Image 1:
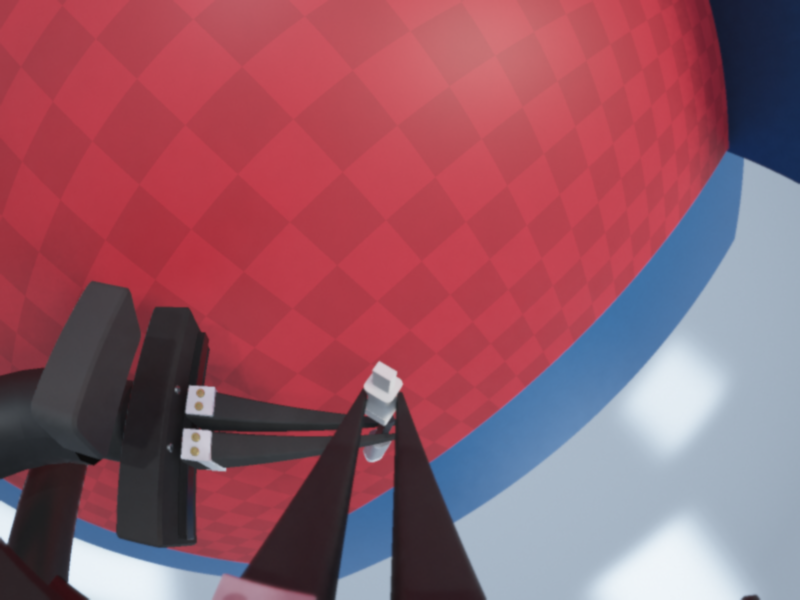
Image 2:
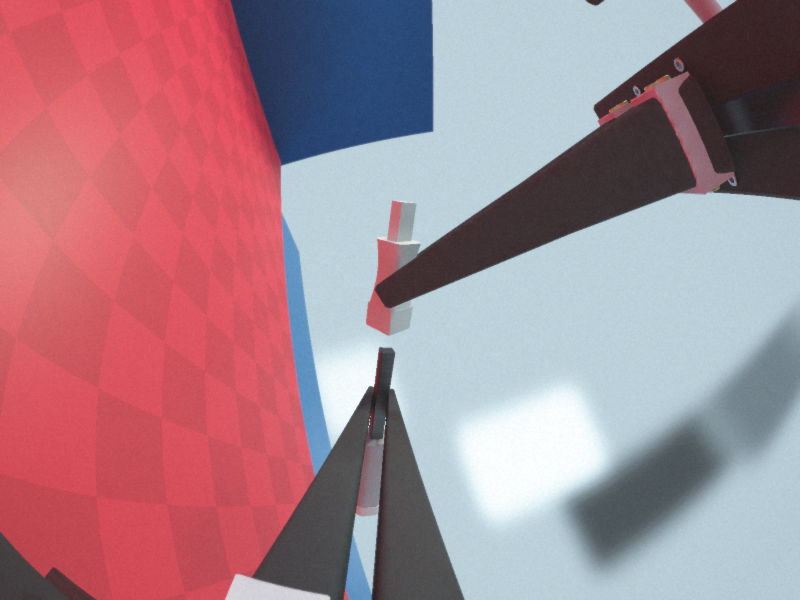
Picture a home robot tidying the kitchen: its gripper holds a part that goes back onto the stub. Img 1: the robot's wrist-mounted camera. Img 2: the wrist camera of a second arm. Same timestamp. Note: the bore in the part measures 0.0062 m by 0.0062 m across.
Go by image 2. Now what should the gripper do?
Swing the part's tail end 4° away from the camera, pivoting on its leading end. Turn it 34° clockwise, as seen from its tail end. Shift the part 1.0 mm right and 5.5 mm away from the camera. Then slide it straight on.

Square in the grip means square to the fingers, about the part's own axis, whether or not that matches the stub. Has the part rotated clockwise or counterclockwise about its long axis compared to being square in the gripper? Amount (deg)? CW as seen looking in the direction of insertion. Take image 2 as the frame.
27° clockwise

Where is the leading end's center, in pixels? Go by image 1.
(380, 409)

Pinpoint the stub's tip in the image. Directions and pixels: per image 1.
(388, 418)

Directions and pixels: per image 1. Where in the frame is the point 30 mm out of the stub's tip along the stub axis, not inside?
(397, 398)

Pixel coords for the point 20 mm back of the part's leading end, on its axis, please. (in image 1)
(382, 395)

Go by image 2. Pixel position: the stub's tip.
(387, 350)

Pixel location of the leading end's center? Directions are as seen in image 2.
(387, 326)

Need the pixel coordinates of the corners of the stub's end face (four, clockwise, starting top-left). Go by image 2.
(378, 347), (392, 347), (395, 353), (381, 353)

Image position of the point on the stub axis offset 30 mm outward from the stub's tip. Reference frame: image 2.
(397, 278)

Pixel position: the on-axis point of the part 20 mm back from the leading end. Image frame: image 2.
(394, 275)

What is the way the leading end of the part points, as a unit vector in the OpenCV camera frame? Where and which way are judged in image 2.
[-0.13, 0.93, 0.33]

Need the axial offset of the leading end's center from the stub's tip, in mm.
12.3

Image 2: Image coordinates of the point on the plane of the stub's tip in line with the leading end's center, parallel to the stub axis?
(383, 355)

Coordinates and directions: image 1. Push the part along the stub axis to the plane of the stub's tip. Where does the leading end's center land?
(378, 417)
